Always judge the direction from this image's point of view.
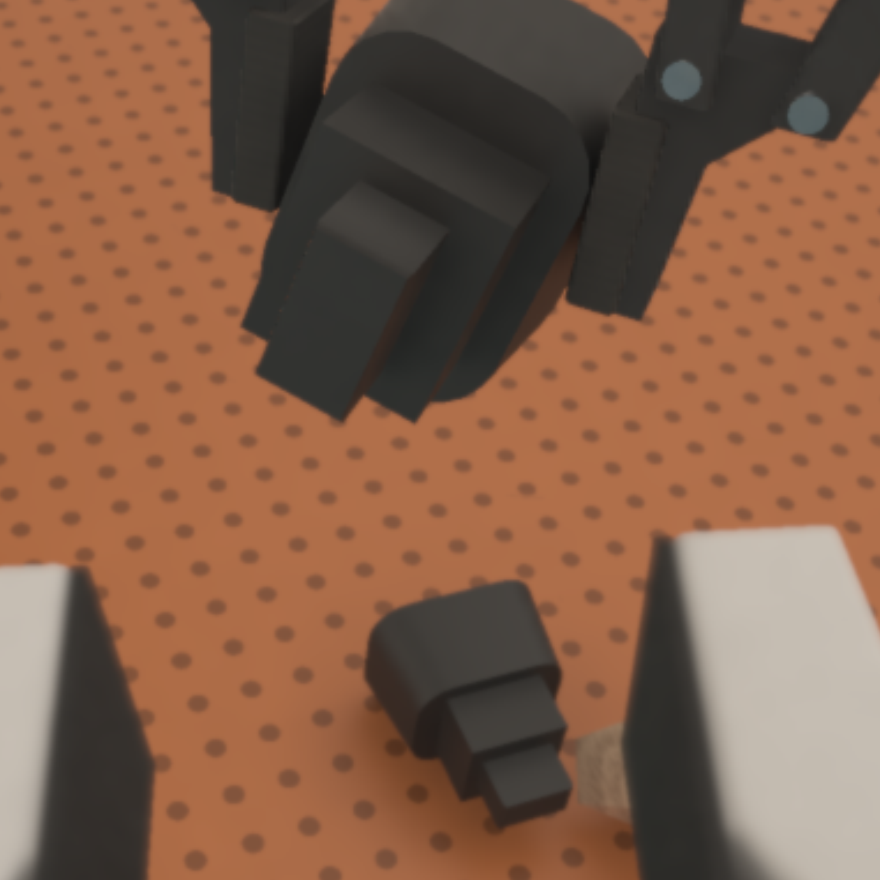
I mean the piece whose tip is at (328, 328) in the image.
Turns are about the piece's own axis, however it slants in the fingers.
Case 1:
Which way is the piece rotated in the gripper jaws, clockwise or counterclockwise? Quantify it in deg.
Clockwise, 13.0 degrees
